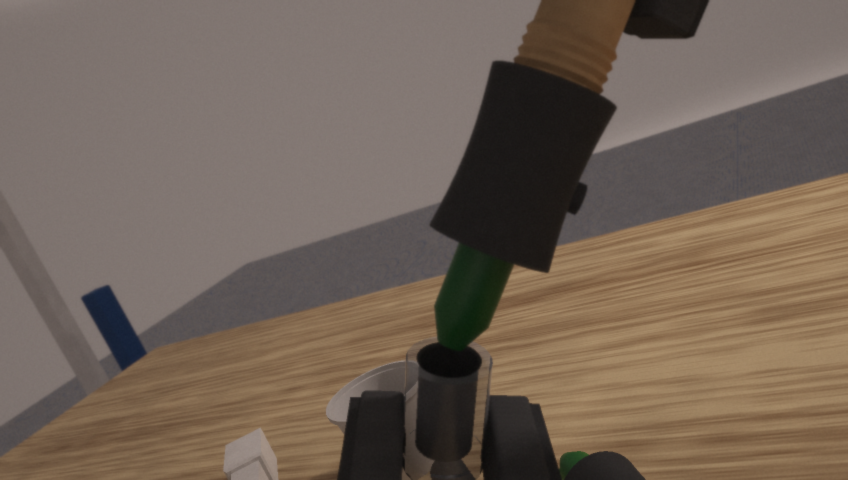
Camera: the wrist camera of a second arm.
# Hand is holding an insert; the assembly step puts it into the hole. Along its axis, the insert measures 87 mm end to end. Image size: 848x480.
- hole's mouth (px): [449, 358]
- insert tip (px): [449, 344]
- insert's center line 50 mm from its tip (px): [545, 105]
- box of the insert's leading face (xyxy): [437, 338, 462, 350]
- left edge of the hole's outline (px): [419, 356]
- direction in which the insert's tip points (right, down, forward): [-0.36, 0.93, 0.13]
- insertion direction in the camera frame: [-0.04, 0.92, 0.39]
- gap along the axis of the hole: 3.3 mm
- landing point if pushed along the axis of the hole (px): [448, 358]
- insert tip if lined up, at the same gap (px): [450, 344]
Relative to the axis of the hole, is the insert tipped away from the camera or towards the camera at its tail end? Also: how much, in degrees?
away, 17°
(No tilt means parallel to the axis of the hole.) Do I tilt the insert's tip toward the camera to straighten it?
No.
